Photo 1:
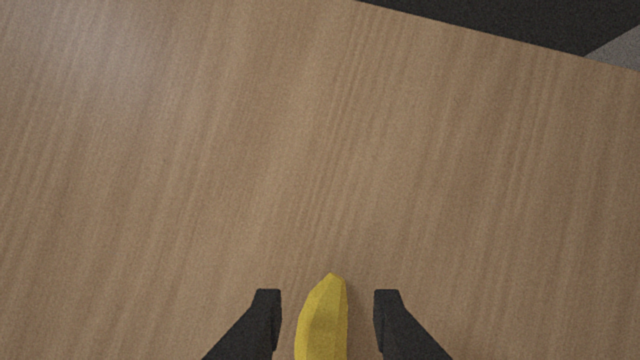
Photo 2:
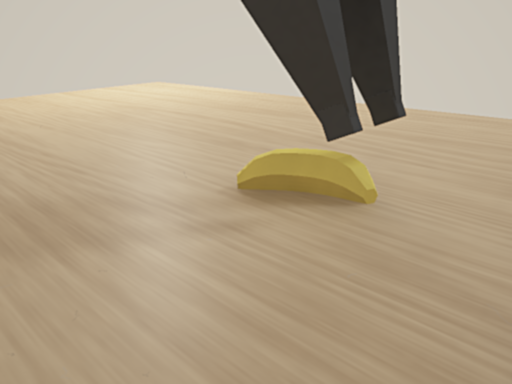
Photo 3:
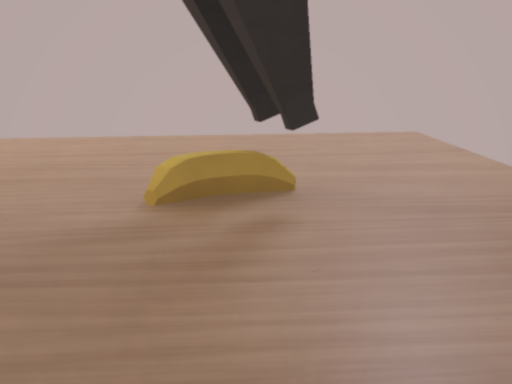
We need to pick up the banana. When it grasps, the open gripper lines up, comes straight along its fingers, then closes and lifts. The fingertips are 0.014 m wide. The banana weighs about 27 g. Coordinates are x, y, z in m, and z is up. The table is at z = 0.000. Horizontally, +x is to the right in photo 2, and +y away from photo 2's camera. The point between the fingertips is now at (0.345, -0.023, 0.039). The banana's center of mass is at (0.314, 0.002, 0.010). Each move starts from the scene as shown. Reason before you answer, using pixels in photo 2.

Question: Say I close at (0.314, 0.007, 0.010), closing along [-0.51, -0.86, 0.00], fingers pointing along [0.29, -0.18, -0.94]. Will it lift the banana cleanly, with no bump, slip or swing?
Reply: Open fingertips: (291, 178) and (320, 163)
Their height above the table: 0.010 m
Way in: clear.
The fingers overlap it by 0.015 m from their tips.
Width at the pads: 0.025 m
Once gripped, the pads press on it head-on.
Weight: about 27 g
Center of mass: (308, 173)
The pads can hold that.
Answer: Yes

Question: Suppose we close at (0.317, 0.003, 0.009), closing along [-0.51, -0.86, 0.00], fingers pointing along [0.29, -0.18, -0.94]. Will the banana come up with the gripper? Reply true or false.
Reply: Open fingertips: (297, 182) and (326, 167)
Their height above the table: 0.009 m
Way in: clear.
The fingers overlap it by 0.017 m from their tips.
Width at the pads: 0.026 m
Once gripped, the pads press on it head-on.
Weight: about 27 g
Center of mass: (308, 173)
The pads can hold that.
Answer: true

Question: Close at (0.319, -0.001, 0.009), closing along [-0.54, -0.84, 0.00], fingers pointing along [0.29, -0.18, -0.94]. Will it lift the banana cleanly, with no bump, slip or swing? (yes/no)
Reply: Open fingertips: (301, 184) and (331, 168)
Their height above the table: 0.009 m
Way in: clear.
The fingers overlap it by 0.017 m from their tips.
Width at the pads: 0.026 m
Once gripped, the pads press on it about 5° from head-on.
Weight: about 27 g
Center of mass: (308, 173)
The pads can hold that.
Answer: yes
